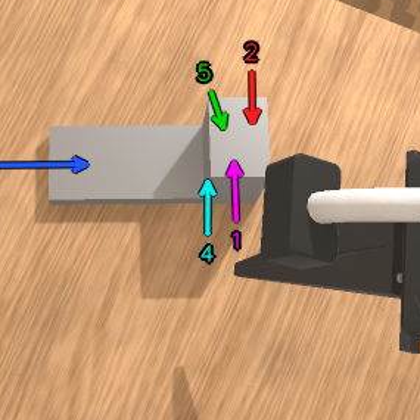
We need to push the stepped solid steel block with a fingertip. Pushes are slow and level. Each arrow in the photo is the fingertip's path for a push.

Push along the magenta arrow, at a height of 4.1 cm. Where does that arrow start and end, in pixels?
From (236, 220) to (234, 163)

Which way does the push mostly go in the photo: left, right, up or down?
up

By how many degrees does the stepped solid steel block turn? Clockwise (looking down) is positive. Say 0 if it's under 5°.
-14
